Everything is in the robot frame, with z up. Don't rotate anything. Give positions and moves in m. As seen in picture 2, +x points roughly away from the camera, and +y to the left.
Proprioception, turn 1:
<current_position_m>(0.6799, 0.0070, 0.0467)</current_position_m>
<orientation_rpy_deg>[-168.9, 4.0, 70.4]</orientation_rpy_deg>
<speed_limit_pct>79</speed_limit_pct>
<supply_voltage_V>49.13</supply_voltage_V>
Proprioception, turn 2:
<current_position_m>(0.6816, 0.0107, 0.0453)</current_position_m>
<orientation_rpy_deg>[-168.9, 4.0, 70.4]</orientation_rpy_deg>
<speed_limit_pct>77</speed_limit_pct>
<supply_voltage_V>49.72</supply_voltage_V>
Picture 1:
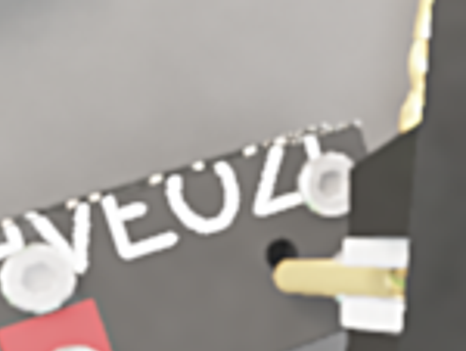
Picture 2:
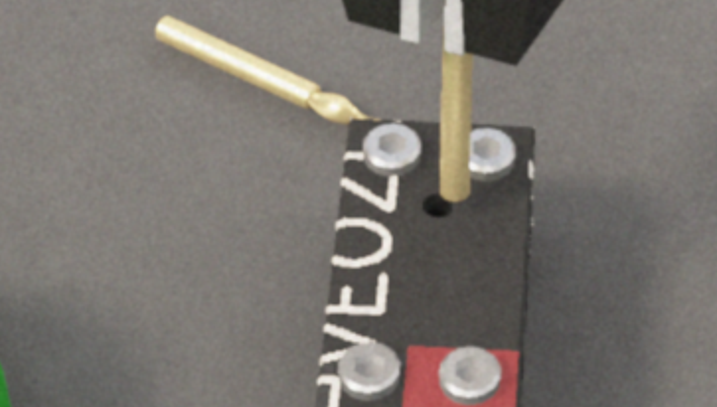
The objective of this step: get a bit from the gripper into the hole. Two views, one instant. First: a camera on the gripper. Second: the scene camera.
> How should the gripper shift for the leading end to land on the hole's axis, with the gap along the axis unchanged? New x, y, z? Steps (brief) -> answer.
Now at (0.6816, 0.0107, 0.0453)
Move by (0.0006, 0.0019, 0.0000)
x: 0.6816 + 0.0006 = 0.6822
y: 0.0107 + 0.0019 = 0.0126
z: 0.0453 + 0.0000 = 0.0453
Answer: (0.6822, 0.0126, 0.0453)
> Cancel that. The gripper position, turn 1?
(0.6799, 0.0070, 0.0467)
